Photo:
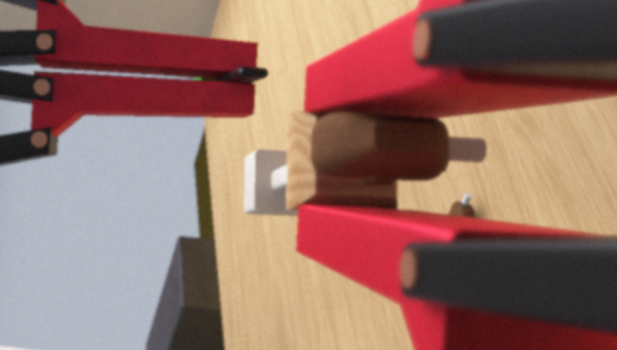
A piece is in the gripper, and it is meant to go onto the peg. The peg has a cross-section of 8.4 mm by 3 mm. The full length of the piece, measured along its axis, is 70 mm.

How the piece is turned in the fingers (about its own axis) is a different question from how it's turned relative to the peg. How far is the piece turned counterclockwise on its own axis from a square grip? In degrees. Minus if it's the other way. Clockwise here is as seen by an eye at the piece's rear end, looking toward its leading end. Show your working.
Across its leading end, its midline runs from (283, 215) to (284, 157)
Square in the fingers, that would run from (283, 215) to (284, 157)
So it's rolled about 0°
Answer: 0
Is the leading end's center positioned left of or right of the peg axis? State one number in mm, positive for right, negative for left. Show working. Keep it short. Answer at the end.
Leading end at (284, 186), peg at (254, 72)
Gap along the axis ≈ 38.1 mm
Pushed straight on, it lands at (247, 183)
Its miss has a component of 6.7 px left
Scale that way ≈ 3.55 px/mm
Offset = 6.7 / 3.55 = 1.9 mm
Answer: -1.9
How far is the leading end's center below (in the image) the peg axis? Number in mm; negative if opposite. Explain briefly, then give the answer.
Leading end at (284, 186), peg at (254, 72)
Gap along the axis ≈ 38.1 mm
Pushed straight on, it lands at (247, 183)
Its miss has a component of 111.1 px down in the image
Scale that way ≈ 3.63 px/mm
Offset = 111.1 / 3.63 = 30.6 mm
Answer: 30.6
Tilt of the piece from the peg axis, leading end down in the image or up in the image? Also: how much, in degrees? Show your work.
Leading end at (284, 186)
50 mm back along its center line: (360, 155)
If it were straight, that would be at (358, 193)
The difference has a component of 38.3 px up in the image
At about 5.58 px/mm, that's 38.3 / 5.58 = 6.9 mm
Its rear end leans asin(6.9 / 50) = 8° that way, so its leading end points down in the image
Answer: 8° down
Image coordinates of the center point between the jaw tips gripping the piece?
(360, 162)
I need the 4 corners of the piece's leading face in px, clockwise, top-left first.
(244, 155), (324, 159), (323, 217), (243, 214)
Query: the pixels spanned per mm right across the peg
3.5
